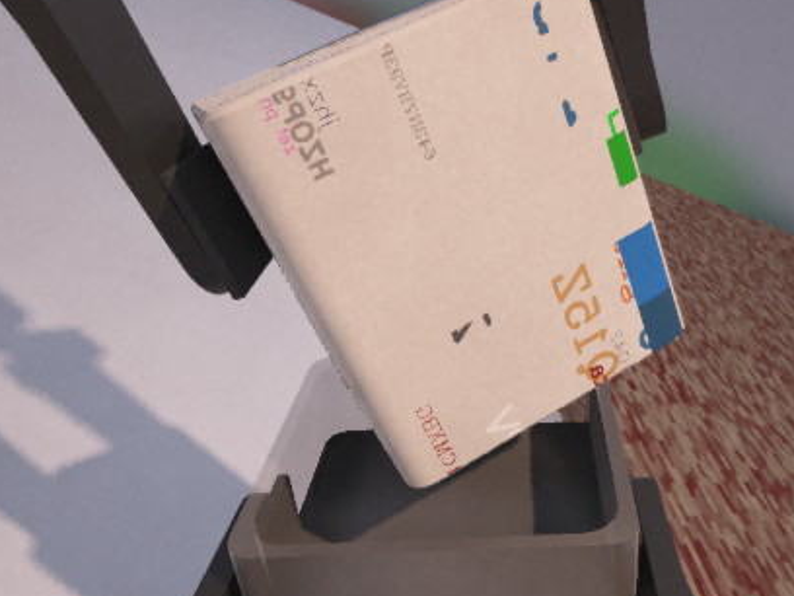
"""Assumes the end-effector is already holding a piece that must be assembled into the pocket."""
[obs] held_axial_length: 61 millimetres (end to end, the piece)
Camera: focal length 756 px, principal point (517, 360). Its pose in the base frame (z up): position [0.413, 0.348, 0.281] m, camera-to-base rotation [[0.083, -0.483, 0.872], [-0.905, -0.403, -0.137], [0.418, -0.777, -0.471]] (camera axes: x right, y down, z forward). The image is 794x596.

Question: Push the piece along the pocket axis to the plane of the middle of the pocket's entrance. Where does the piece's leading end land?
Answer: (500, 404)
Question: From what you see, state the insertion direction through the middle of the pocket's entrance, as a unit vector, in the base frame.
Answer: [0.00, -0.46, -0.89]
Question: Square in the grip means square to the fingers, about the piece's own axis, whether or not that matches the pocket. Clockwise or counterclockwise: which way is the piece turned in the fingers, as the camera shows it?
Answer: counterclockwise
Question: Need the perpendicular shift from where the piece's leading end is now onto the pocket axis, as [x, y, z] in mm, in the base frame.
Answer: [-9.8, 8.3, -4.3]
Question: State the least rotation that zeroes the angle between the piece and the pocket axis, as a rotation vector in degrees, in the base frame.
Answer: [18, 2, -1]
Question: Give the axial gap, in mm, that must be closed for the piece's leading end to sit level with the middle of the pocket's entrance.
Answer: 10.3 mm
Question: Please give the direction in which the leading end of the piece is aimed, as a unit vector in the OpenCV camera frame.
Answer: [0.35, 0.82, 0.46]
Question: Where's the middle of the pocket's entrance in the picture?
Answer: (446, 431)
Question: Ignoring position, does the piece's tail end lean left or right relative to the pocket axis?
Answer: Left
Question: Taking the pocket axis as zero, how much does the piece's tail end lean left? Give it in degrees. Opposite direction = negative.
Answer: 17.7
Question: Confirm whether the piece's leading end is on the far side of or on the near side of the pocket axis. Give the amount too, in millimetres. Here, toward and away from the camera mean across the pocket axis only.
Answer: Far side, 7.9 mm
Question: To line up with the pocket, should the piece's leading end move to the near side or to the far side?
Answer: Near side
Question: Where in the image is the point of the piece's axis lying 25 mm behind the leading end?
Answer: (447, 242)
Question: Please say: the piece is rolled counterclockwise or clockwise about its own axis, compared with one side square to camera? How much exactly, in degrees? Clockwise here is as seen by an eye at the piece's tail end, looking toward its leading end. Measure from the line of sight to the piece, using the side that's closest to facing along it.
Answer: Counterclockwise, 13.1°
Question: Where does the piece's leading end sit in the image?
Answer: (497, 358)
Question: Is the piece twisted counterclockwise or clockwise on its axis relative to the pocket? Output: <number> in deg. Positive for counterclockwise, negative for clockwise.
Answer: 25.1
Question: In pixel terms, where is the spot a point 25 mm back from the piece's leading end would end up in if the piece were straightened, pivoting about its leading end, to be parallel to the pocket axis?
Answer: (489, 234)
